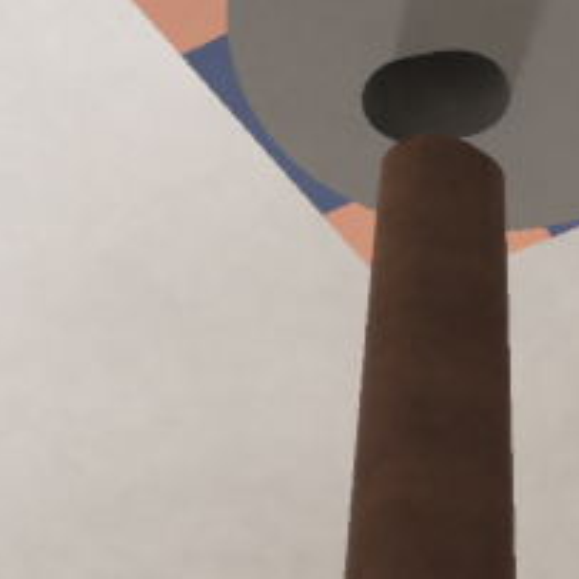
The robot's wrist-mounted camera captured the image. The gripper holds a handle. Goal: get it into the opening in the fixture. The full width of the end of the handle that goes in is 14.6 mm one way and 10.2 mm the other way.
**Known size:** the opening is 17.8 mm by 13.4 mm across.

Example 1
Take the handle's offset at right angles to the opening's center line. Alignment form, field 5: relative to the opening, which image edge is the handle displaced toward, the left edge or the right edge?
Right edge
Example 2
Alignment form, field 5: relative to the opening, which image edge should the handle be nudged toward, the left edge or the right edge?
Left edge
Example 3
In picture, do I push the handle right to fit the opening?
No
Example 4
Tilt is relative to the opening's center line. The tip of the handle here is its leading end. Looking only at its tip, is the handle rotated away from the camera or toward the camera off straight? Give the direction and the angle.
Away from the camera, 5°
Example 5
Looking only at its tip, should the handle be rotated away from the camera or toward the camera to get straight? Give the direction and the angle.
Toward the camera, 5°
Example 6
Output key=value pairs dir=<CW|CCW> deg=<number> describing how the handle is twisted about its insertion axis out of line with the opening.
dir=CW deg=31
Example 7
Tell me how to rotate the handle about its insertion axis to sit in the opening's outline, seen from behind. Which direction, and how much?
Counterclockwise, 31 degrees
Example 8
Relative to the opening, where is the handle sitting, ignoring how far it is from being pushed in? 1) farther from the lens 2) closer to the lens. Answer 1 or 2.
1
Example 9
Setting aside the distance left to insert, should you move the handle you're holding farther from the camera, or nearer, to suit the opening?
Nearer
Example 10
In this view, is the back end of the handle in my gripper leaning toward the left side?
Yes
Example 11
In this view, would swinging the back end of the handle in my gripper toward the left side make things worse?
Yes
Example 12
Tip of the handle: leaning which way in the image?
Right
